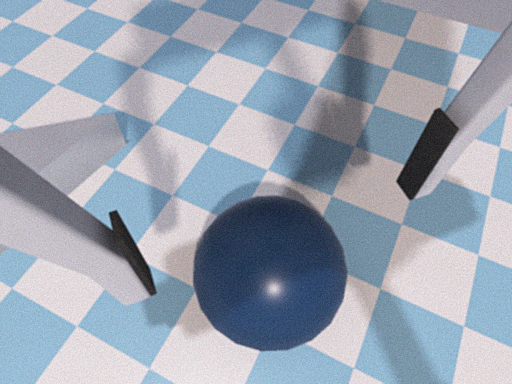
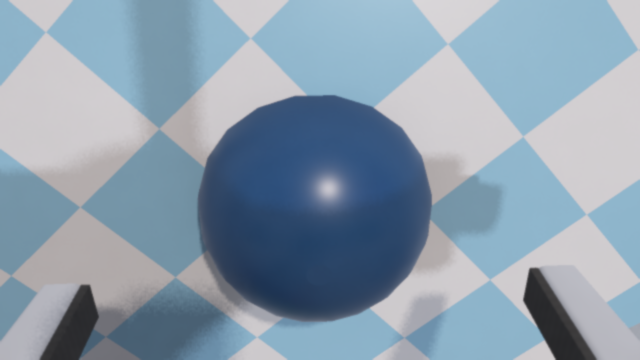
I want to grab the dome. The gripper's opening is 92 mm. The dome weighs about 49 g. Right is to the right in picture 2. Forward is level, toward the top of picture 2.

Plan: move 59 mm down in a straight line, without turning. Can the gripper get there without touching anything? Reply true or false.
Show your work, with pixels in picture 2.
Path of the gripper's tip: (312, 291) to (307, 168)
Height above the table: 48 mm to -11 mm
After 49 mm, a finger hits the table at (146, 202).
Answer: false
